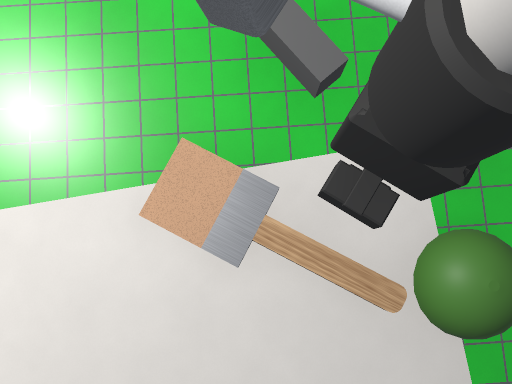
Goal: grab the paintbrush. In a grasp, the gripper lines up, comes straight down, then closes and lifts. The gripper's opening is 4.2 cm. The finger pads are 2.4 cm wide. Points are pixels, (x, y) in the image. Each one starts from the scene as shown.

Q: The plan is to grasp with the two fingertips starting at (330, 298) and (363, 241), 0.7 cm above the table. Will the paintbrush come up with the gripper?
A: Yes.

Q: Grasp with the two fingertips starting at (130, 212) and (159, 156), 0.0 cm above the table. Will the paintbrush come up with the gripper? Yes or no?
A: No

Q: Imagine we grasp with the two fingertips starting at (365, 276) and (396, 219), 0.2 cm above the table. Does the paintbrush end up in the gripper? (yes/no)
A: no
